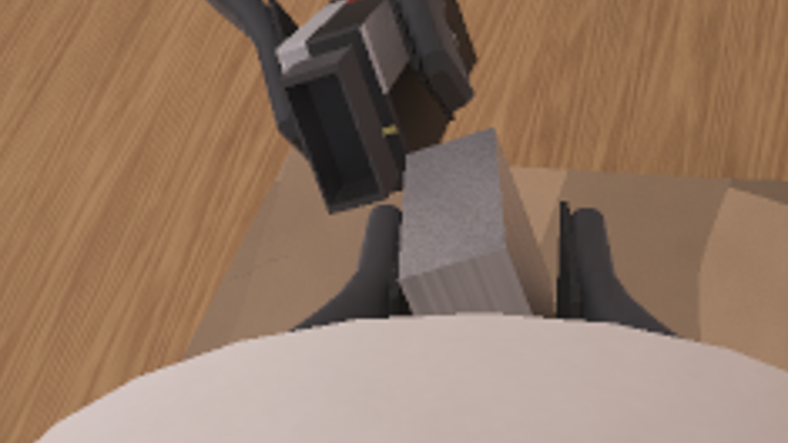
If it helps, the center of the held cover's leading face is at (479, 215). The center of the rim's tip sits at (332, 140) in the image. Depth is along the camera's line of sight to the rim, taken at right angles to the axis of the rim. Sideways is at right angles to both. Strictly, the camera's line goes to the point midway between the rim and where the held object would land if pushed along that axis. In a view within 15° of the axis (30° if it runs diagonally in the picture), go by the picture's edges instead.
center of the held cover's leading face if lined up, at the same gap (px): (324, 151)
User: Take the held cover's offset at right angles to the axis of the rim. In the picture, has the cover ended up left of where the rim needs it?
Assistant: No
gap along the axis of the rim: 0.49 cm
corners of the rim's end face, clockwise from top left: (278, 80), (336, 62), (387, 199), (329, 215)
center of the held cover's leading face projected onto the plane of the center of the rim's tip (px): (483, 202)
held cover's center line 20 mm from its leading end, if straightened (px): (461, 278)
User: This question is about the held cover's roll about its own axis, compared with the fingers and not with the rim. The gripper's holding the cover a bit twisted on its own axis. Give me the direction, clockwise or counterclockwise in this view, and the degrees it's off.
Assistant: Counterclockwise, 20°
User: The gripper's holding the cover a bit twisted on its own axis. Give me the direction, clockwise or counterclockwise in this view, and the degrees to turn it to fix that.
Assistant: Clockwise, 20°
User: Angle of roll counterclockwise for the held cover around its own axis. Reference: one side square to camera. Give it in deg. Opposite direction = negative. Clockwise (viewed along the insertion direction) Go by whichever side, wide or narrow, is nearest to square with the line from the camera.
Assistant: 16
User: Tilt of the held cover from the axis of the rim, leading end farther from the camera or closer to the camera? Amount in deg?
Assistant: closer, 3 degrees
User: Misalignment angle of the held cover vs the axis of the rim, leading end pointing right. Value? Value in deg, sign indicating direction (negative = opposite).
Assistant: -10
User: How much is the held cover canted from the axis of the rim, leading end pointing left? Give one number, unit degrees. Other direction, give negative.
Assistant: 10
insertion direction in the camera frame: [0.10, -0.16, 0.98]
